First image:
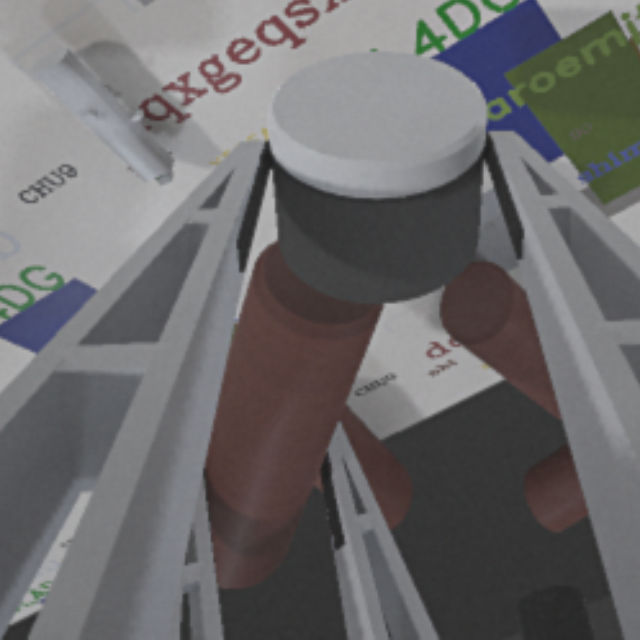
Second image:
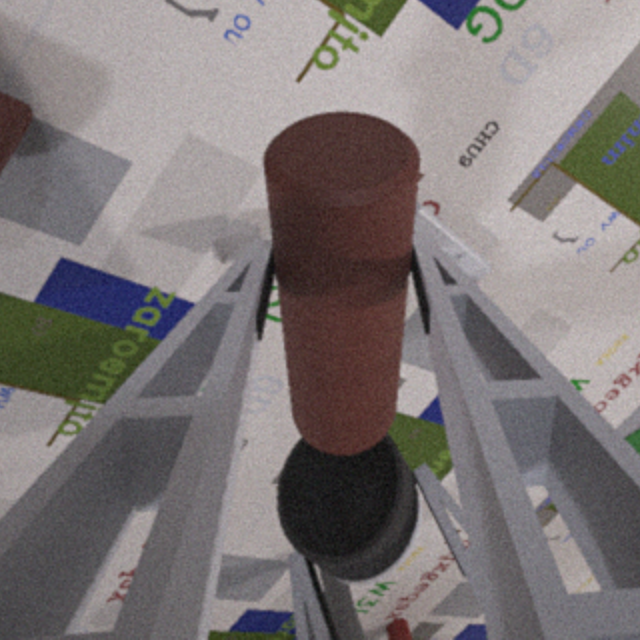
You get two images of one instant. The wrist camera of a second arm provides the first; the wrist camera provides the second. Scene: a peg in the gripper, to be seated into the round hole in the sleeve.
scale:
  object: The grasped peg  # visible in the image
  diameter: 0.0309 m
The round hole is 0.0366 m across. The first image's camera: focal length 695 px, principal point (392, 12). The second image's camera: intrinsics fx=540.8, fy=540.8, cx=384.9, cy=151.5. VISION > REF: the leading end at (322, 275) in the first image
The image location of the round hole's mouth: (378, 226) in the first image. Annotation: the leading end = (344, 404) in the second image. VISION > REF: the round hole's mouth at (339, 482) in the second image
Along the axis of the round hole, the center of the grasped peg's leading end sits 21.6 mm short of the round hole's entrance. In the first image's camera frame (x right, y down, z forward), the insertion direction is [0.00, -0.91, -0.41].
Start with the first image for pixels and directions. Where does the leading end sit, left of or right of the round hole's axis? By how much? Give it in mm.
left, 12.4 mm
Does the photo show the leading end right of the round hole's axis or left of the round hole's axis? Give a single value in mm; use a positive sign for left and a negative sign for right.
12.4
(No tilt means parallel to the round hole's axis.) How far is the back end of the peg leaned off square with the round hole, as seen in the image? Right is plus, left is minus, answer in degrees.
-17°
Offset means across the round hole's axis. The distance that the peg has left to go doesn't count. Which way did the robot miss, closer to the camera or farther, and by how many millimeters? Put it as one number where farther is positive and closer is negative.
+9.7 mm
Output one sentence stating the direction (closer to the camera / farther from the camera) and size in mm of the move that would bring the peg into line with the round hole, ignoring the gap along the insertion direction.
Move it 9.7 mm closer to the camera.
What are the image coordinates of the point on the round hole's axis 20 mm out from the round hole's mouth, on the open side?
(379, 300)
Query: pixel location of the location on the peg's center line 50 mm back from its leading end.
(271, 424)
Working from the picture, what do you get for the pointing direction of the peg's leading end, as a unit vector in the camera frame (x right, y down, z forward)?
[0.29, -0.88, -0.36]
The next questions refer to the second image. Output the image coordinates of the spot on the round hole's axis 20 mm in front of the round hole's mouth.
(318, 459)
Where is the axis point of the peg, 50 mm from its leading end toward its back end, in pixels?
(343, 291)
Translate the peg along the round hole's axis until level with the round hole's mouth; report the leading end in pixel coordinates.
(363, 432)
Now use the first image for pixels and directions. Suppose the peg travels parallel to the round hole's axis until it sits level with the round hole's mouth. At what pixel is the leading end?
(318, 199)
